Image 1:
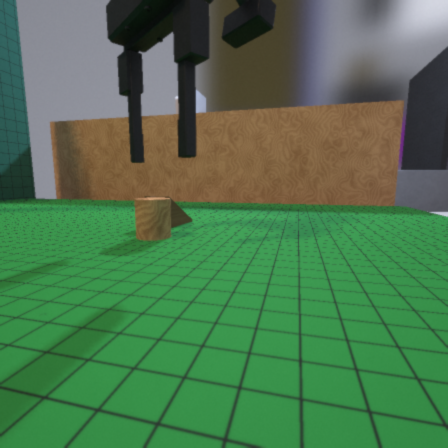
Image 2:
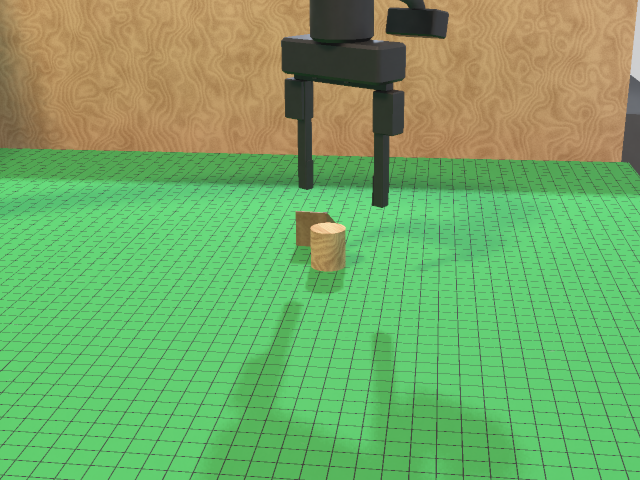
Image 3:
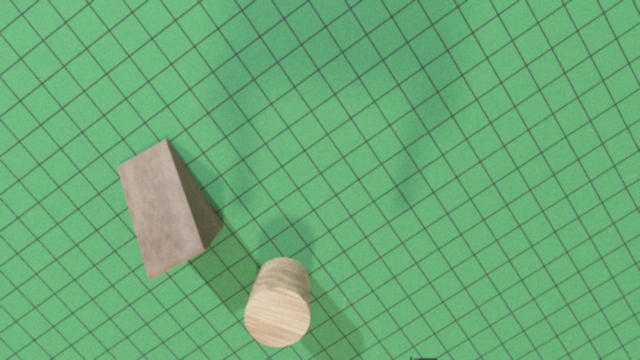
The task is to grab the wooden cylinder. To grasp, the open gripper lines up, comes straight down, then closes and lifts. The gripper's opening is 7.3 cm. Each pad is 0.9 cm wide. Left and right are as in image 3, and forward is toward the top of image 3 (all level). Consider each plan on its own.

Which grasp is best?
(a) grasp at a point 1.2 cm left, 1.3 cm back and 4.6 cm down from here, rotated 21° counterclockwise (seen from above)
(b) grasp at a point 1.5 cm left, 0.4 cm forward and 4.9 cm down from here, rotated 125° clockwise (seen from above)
(b)

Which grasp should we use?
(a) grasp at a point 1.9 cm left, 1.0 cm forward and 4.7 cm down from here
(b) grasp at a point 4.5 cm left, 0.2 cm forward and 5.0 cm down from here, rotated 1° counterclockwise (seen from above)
(a)

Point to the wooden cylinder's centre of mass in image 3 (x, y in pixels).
[280, 298]

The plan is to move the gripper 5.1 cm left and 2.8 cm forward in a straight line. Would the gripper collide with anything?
No.

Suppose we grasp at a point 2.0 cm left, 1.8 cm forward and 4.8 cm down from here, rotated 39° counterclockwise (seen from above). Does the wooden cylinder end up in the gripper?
No

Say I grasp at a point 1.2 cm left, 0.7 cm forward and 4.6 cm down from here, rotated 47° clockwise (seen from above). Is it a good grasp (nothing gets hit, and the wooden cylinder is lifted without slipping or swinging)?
Yes.
